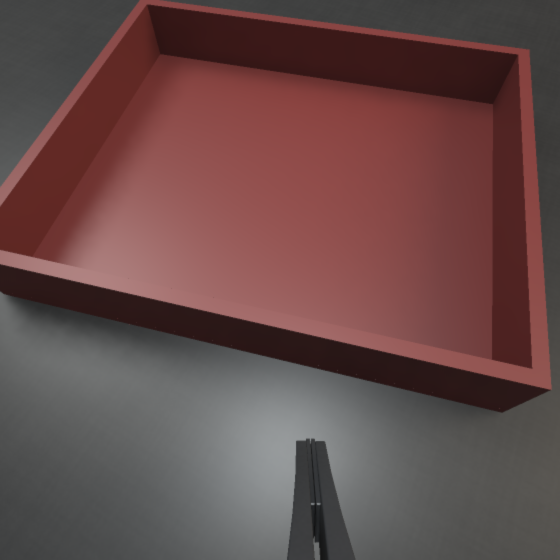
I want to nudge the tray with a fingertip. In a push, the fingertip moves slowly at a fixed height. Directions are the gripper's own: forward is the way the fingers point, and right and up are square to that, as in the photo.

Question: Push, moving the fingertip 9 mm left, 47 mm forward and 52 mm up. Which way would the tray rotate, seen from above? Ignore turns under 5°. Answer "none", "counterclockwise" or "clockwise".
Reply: none

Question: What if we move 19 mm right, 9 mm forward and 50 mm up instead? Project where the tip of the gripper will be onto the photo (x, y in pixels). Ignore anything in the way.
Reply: (395, 245)

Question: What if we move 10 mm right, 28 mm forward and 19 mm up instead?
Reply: (339, 339)

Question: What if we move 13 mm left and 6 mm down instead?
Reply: (256, 475)
